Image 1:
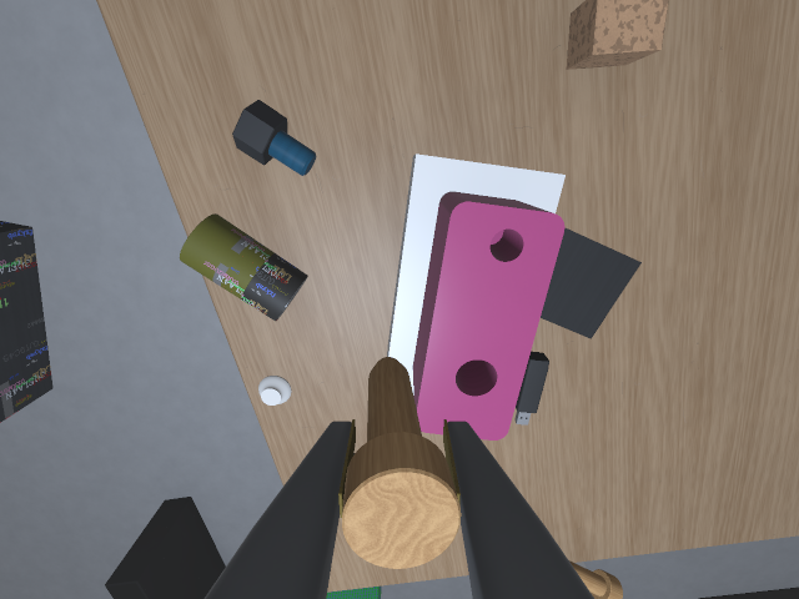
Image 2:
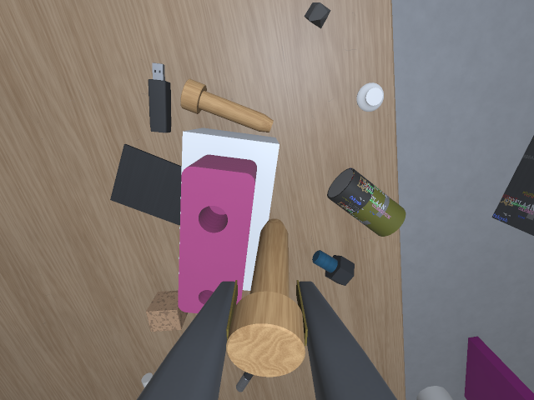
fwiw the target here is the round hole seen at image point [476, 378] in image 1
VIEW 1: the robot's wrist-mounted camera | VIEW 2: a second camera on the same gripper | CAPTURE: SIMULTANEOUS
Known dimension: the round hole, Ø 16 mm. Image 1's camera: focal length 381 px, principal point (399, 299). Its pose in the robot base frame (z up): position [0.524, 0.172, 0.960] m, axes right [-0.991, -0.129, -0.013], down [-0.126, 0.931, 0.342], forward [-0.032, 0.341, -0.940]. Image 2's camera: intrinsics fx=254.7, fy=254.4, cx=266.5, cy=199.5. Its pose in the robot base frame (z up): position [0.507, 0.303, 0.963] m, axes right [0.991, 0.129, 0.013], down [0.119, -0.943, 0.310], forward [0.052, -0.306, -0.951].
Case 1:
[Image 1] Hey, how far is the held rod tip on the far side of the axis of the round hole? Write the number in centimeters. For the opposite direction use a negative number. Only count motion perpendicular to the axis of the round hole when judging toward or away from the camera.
-0.88
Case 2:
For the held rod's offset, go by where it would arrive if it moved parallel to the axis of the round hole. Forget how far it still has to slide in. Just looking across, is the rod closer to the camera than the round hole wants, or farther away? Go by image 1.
closer
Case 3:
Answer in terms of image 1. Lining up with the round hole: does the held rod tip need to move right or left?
right
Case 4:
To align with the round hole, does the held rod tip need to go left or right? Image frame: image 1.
right
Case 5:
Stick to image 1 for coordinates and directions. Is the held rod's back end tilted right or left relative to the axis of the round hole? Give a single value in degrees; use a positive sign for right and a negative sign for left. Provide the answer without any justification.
5.4
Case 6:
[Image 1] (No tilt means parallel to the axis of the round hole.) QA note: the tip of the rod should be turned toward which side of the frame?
Right
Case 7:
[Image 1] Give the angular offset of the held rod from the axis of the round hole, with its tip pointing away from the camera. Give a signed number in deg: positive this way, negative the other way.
5.9
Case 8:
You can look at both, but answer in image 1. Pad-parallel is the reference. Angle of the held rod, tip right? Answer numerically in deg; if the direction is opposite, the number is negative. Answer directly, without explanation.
-3.8
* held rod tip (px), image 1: (388, 369)
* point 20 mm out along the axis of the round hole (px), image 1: (486, 410)
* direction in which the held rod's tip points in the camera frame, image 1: [-0.07, -0.23, 0.97]
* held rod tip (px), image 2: (274, 226)
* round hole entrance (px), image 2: (213, 219)
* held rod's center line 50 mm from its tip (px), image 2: (269, 295)
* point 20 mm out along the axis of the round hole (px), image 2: (205, 235)
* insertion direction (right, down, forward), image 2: [-0.01, -0.31, 0.95]
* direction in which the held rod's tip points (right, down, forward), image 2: [0.07, -0.42, 0.91]
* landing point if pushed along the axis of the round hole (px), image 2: (274, 226)
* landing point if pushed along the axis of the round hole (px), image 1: (388, 368)
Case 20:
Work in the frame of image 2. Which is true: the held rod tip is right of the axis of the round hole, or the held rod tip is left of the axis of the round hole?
right
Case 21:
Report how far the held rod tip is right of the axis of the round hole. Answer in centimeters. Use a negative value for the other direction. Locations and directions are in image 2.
3.38
